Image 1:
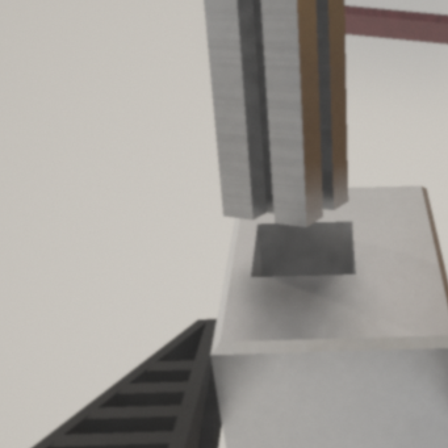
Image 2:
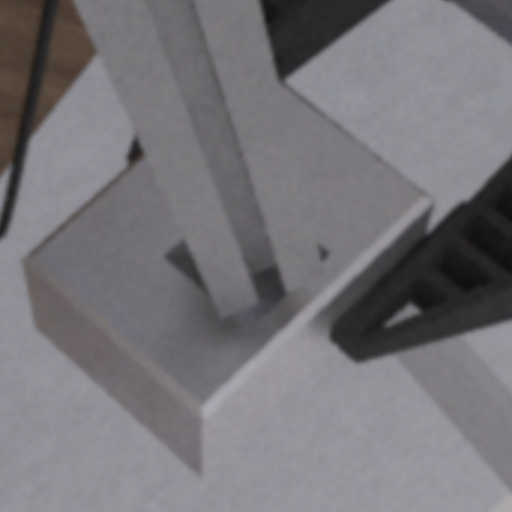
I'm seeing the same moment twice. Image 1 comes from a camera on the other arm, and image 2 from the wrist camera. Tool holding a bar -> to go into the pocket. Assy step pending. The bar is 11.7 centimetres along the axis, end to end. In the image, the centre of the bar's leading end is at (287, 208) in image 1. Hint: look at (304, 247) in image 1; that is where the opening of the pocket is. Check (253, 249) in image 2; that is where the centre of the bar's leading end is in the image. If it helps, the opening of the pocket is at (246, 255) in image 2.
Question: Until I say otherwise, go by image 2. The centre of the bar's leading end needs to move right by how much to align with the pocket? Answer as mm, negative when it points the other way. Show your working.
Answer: Tip at (253, 249), pocket at (246, 255)
Gap along the axis ≈ 6.7 mm
Pushed straight in, it lands at (252, 272)
Its miss has a component of 6.6 px right
Scale that way ≈ 7.13 px/mm
Offset = 6.6 / 7.13 = 0.9 mm
So: -0.9

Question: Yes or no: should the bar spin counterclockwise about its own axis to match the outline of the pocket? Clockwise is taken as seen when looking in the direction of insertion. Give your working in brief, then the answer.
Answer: Across its tip, its midline runs from (202, 270) to (305, 228)
Matched to the pocket, that would run from (216, 289) to (291, 209)
So it's rolled about 27° clockwise
So: Yes

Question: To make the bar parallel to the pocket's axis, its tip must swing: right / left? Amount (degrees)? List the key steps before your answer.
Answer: Tip at (253, 249)
50 mm back along its center line: (199, 97)
If it were straight, that would be at (271, 29)
The difference has a component of 65.6 px left
At about 9.24 px/mm, that's 65.6 / 9.24 = 7.1 mm
Its back end leans asin(7.1 / 50) = 8° that way, so its tip points right
So: 8° left

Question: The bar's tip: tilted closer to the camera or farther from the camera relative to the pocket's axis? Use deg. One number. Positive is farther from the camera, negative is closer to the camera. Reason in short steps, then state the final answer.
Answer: Tip at (253, 249)
50 mm back along its center line: (199, 97)
If it were straight, that would be at (271, 29)
The difference has a component of 65.2 px closer to the camera
At about 7.71 px/mm, that's 65.2 / 7.71 = 8.5 mm
Its back end leans asin(8.5 / 50) = 10° that way, so its tip points farther from the camera
So: +10

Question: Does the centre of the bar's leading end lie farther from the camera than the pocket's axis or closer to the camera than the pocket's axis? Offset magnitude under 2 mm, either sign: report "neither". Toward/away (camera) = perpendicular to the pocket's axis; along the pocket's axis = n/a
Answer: Closer

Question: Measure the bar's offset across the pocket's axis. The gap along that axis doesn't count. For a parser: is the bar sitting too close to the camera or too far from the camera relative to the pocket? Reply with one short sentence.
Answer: It is too close to the camera.
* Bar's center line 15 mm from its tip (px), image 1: (282, 114)
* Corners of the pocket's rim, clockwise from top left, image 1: (257, 223), (352, 221), (355, 274), (250, 277)
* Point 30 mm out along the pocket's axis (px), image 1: (293, 69)
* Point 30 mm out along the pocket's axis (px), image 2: (254, 140)
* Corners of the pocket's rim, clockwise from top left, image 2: (162, 256), (244, 182), (331, 253), (249, 330)
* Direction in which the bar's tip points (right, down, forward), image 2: [0.21, 0.25, 0.95]
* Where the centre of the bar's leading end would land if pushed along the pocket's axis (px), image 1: (289, 243)

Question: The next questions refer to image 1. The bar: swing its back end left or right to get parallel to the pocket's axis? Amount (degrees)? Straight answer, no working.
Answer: 1° left

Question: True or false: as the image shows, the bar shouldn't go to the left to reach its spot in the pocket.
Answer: True

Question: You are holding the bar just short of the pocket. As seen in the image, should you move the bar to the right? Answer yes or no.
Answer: Yes
